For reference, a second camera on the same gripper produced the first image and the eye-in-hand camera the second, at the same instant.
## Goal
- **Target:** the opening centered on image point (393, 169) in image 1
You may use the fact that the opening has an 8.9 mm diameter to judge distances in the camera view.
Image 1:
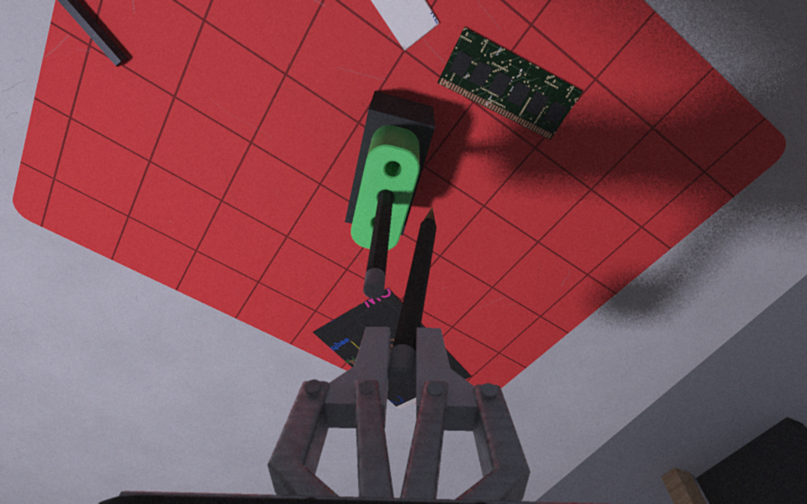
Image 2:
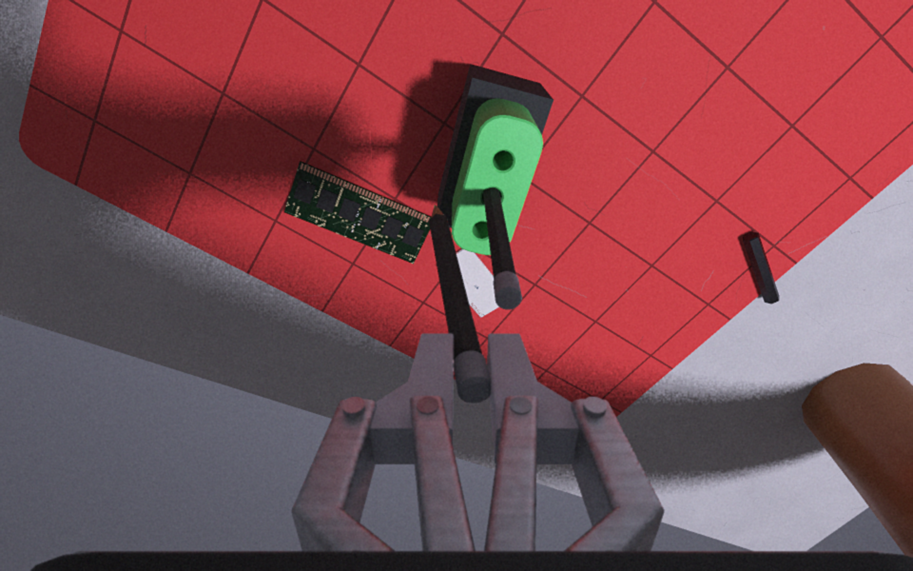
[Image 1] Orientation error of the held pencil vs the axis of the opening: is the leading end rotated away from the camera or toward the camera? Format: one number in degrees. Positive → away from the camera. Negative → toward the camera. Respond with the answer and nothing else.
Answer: 0
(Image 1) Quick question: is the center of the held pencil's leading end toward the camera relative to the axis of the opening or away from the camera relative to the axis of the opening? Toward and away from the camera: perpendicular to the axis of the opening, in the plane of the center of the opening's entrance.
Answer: Away
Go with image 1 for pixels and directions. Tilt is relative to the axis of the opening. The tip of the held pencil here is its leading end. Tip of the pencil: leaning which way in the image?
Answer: Right
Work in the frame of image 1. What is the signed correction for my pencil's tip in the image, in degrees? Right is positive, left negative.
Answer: -7°
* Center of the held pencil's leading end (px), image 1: (432, 208)
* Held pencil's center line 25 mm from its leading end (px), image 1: (427, 232)
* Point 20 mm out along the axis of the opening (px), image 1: (391, 185)
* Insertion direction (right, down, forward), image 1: [0.02, -0.54, 0.84]
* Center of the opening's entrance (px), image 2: (481, 230)
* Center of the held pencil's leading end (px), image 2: (435, 205)
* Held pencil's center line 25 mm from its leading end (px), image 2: (440, 230)
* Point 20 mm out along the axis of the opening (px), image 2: (483, 250)
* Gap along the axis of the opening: 10.8 mm
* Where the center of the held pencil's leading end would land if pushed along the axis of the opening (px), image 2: (436, 196)
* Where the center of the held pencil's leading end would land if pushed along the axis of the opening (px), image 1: (431, 199)
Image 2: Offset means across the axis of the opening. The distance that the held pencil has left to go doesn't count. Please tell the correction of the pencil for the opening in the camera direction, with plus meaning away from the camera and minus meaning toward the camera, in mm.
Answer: +17.1 mm
